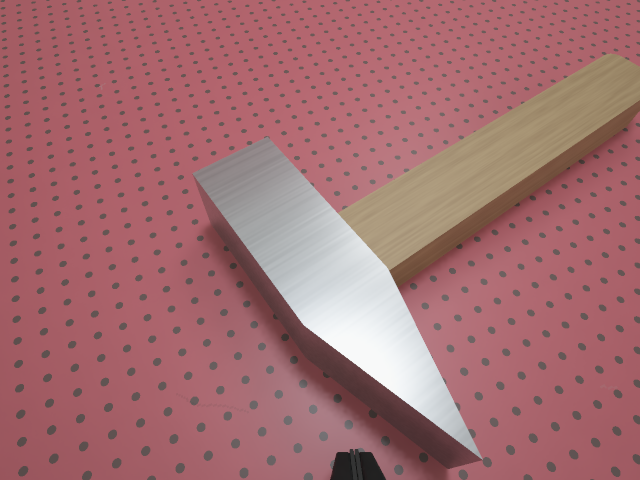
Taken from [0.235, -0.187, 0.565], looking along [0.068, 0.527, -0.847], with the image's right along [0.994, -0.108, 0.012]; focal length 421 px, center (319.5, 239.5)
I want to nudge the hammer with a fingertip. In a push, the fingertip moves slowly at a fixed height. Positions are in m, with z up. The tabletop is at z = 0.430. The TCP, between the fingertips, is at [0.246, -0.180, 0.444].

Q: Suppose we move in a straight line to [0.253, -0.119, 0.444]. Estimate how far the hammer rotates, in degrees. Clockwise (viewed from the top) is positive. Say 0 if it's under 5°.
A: -25

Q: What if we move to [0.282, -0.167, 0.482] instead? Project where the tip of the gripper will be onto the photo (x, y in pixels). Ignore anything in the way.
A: [536, 354]

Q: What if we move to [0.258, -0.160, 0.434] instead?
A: [380, 388]

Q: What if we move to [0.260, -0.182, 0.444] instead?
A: [411, 468]

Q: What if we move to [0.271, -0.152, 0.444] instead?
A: [425, 347]

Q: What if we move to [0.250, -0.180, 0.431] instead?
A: [365, 466]
